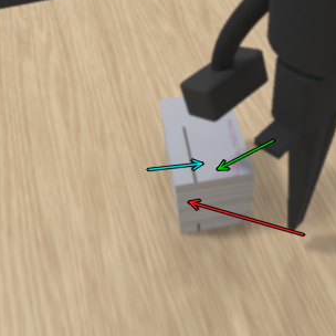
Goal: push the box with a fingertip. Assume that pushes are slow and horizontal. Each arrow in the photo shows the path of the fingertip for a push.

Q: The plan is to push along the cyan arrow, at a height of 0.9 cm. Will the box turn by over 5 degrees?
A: Yes.
